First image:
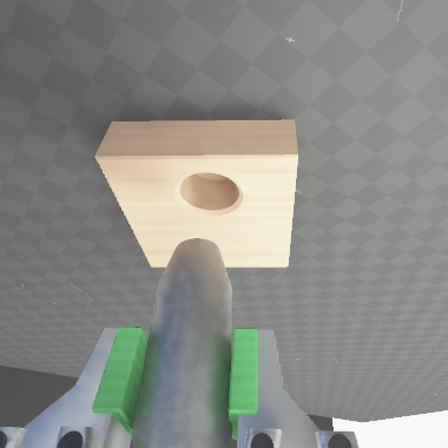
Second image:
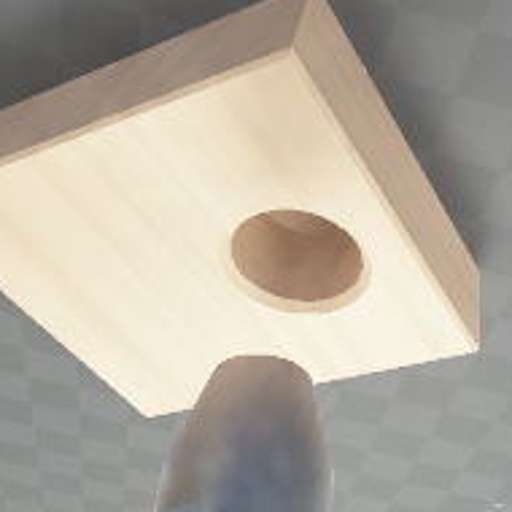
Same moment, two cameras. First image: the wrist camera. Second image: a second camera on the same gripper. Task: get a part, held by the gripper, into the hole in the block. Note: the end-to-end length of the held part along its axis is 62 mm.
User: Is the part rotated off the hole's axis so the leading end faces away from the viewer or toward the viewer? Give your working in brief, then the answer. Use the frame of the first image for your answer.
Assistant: If it were straight, the part would be seen about 61° from end-on
It's seen about 57° from end-on
Its rear end leans 61 - 57 = 4° toward the viewer, so its leading end points away from the viewer
Answer: away
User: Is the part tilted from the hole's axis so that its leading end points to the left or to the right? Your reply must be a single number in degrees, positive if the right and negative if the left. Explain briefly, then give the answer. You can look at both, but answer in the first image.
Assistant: Leading end at [197, 251]
30 mm back along its center line: [189, 348]
If it were straight, that would be at [182, 351]
The difference has a component of 6.7 px to the right
At about 3.79 px/mm, that's 6.7 / 3.79 = 1.8 mm
Its rear end leans asin(1.8 / 30) = 3° that way, so its leading end points to the left
Answer: -3
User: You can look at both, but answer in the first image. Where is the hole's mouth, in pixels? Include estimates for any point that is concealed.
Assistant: [209, 195]
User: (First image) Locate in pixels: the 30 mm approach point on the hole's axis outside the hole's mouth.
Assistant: [198, 269]
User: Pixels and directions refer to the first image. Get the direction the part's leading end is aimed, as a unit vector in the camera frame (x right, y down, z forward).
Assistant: [-0.06, -0.67, 0.74]
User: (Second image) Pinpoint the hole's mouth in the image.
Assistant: [294, 265]
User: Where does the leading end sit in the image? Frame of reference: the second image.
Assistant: [262, 382]
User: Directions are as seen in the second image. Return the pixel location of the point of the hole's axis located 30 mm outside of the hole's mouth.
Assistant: [256, 424]
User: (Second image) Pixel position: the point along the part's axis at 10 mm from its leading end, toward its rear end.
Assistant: [253, 447]
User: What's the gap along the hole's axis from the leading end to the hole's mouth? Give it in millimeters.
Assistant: 23.8 mm
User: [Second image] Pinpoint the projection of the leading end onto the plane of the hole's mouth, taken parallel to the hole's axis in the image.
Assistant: [292, 260]
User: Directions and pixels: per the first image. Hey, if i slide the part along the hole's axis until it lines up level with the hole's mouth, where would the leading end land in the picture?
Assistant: [206, 195]
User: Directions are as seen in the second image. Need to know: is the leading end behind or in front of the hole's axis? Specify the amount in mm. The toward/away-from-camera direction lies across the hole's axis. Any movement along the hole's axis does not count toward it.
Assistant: 0.9 mm in front
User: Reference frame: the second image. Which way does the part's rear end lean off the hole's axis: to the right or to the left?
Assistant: right
